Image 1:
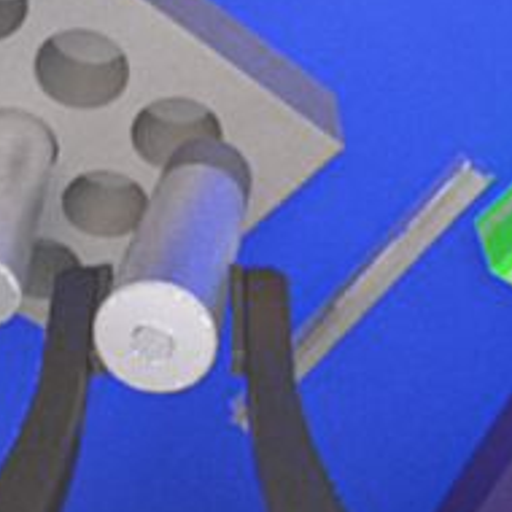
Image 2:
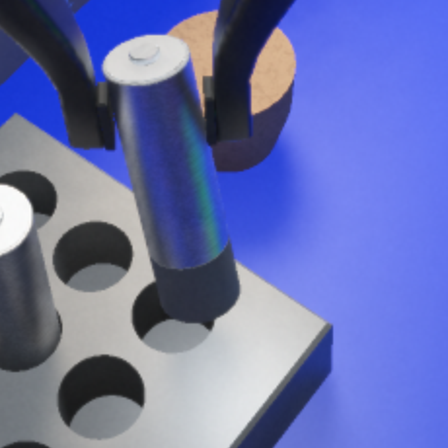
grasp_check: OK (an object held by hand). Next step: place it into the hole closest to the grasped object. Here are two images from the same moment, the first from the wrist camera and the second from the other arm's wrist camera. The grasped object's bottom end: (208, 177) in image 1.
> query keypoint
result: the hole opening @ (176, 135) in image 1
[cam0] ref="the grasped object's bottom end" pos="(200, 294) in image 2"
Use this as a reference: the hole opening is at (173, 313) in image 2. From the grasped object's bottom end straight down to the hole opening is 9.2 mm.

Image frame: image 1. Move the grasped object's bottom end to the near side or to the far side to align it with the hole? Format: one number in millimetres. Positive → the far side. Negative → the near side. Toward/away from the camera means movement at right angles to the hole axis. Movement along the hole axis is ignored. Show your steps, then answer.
Image 1: tip at (208, 177), hole at (176, 135)
Image 2: tip at (200, 294), hole at (173, 313)
Let g be the gap along the axis, d the offset away from image 1's camera, and s the offset to the right in image 1
s ≈ 5.4 mm
In image 1 it looks 6.6 mm out along the axis: 0.58 g + 0.82 d - 0.02 s = 6.6
In image 2 it looks 2.6 mm out along the axis: 0.51 g - 0.85 d - 0.11 s = 2.6
Solving: g = 9.1 mm, d = 1.7 mm
Final answer: -1.7
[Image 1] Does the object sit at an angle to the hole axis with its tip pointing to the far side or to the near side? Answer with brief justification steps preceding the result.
Tip at (208, 177)
50 mm back along its center line: (154, 339)
If it were straight, that would be at (205, 434)
The difference has a component of 78.2 px to the near side
At about 5.83 px/mm, that's 78.2 / 5.83 = 13.4 mm
Its rear end leans asin(13.4 / 50) = 16° that way, so its tip points to the far side
Final answer: Far side
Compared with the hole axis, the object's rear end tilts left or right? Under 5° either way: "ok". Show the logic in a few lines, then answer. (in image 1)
Tip at (208, 177)
50 mm back along its center line: (154, 339)
If it were straight, that would be at (205, 434)
The difference has a component of 54.0 px left
At about 8.53 px/mm, that's 54.0 / 8.53 = 6.3 mm
Its rear end leans asin(6.3 / 50) = 7° that way, so its tip points right
Final answer: Left
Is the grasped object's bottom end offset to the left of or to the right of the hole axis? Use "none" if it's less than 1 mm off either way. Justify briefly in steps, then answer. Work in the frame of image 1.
Tip at (208, 177), hole at (176, 135)
Gap along the axis ≈ 9.2 mm
Pushed straight in, it lands at (208, 144)
Its miss has a component of 32.2 px right
Scale that way ≈ 5.92 px/mm
Offset = 32.2 / 5.92 = 5.4 mm
Final answer: Right
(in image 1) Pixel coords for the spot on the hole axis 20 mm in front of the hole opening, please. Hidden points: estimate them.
(172, 211)
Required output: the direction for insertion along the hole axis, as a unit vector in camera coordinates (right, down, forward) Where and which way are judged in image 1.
[0.00, -0.53, 0.85]
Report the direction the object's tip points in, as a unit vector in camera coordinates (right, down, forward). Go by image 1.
[0.12, -0.28, 0.95]
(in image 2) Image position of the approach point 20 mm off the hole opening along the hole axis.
(165, 251)
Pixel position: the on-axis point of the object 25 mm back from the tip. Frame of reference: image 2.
(174, 182)
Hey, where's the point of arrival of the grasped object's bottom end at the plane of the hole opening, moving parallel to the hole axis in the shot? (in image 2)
(203, 322)
